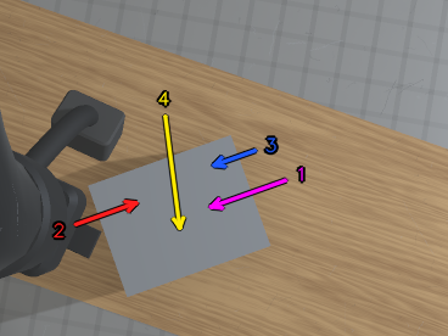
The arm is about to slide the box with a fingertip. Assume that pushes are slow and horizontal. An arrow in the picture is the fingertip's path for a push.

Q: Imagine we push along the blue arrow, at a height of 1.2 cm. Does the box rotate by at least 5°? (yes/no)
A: yes

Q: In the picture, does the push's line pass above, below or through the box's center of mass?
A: Above it

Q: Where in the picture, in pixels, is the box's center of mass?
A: (179, 215)

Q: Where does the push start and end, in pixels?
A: From (255, 150) to (214, 165)
